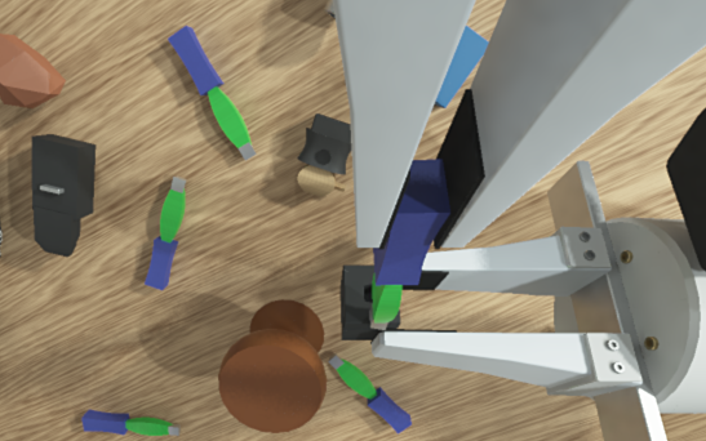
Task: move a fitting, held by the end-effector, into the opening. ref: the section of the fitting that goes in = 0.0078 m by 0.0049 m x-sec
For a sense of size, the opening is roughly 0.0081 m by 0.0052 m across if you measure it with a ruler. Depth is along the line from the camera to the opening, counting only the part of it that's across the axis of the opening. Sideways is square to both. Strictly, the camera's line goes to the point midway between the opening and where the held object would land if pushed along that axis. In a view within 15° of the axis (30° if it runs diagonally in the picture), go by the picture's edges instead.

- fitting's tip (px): (377, 320)
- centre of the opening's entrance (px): (371, 292)
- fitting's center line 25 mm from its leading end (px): (386, 290)
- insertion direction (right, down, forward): [0.02, 0.38, 0.93]
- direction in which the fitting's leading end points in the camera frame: [0.03, 0.41, 0.91]
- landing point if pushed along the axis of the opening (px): (377, 320)

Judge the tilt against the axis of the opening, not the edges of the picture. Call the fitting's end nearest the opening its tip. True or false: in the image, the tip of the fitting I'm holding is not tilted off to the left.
True

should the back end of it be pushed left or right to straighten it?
right

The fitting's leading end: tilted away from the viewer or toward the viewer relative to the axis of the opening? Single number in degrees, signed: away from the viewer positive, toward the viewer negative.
-2

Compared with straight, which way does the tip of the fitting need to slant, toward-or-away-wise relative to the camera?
Away from the camera

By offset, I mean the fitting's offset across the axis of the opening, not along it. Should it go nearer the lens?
No
